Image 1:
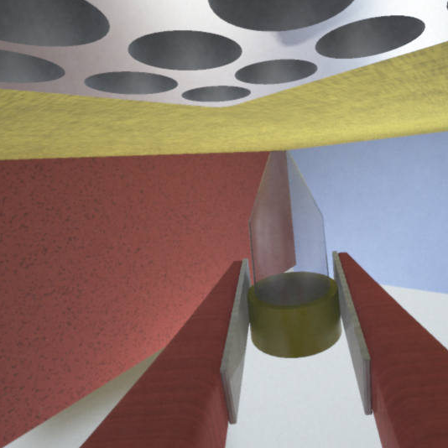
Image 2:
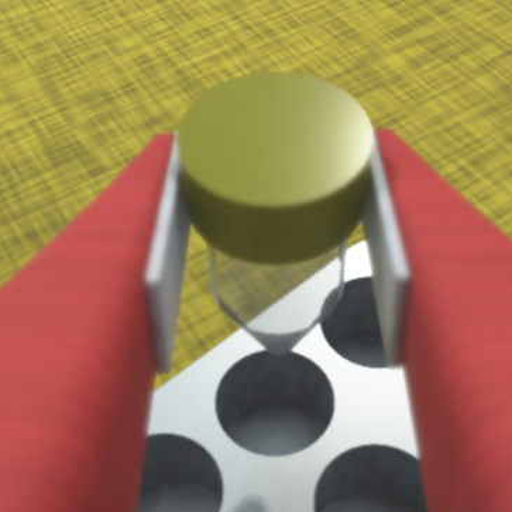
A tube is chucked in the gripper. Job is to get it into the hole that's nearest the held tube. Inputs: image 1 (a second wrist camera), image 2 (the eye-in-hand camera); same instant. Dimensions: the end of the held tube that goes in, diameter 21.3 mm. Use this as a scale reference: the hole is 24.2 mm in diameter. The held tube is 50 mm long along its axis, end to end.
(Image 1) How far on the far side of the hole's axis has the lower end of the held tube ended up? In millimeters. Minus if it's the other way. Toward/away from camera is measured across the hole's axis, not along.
-1
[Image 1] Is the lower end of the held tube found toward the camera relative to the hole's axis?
Yes
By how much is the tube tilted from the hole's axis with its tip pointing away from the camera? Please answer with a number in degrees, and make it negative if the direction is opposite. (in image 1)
0
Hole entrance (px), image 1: (276, 73)
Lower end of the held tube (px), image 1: (279, 151)
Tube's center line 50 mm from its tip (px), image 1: (296, 328)
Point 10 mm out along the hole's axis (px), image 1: (279, 107)
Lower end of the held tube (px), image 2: (279, 342)
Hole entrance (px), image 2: (274, 400)
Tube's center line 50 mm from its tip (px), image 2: (274, 135)
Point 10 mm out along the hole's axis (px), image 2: (274, 374)
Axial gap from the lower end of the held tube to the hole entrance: 23 mm
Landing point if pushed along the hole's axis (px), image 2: (280, 404)
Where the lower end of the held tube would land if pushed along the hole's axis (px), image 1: (272, 72)
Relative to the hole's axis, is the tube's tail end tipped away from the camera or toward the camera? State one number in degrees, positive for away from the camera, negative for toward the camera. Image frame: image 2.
0
